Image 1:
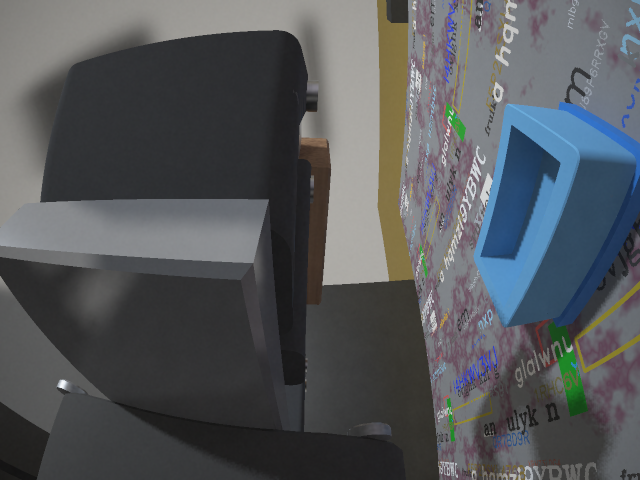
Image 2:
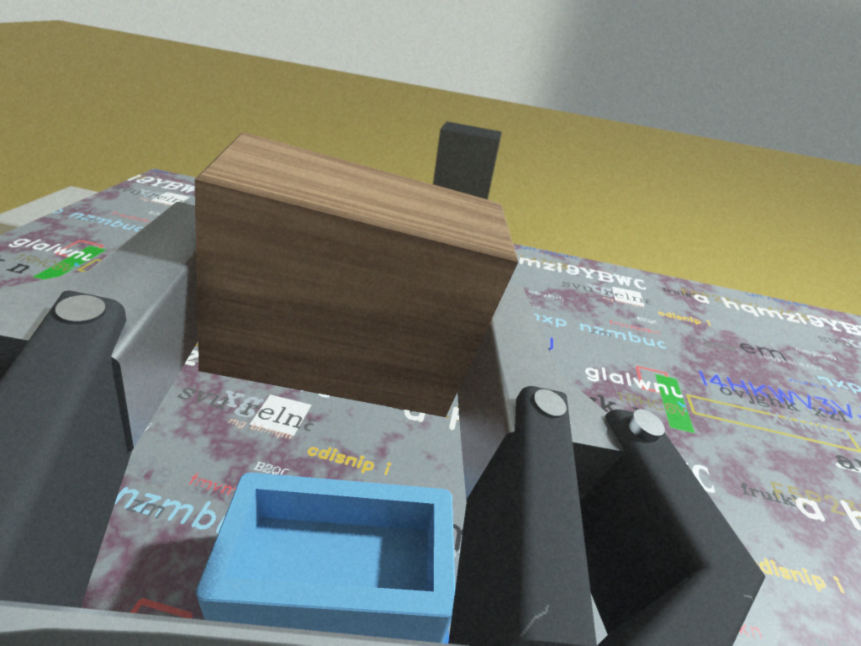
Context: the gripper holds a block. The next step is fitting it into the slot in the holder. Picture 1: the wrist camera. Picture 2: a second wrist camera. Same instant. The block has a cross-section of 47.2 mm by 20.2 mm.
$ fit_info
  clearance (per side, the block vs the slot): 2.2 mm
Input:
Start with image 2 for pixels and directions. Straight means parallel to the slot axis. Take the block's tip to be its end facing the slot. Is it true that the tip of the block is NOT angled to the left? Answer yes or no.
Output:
no
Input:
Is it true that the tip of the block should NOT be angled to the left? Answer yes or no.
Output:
yes
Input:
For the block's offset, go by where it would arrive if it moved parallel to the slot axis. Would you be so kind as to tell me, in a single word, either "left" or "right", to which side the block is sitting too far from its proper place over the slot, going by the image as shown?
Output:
left
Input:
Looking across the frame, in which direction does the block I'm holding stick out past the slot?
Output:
To the left.
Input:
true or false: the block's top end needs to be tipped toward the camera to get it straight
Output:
false
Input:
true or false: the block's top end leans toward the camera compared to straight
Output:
true
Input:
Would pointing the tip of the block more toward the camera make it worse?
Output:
No
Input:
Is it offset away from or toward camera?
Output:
Away
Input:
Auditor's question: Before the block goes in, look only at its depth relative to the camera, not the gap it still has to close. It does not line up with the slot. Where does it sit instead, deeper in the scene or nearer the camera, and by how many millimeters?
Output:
Deeper in the scene, 6.7 mm
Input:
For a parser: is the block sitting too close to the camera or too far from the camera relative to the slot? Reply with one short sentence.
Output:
It is too far from the camera.
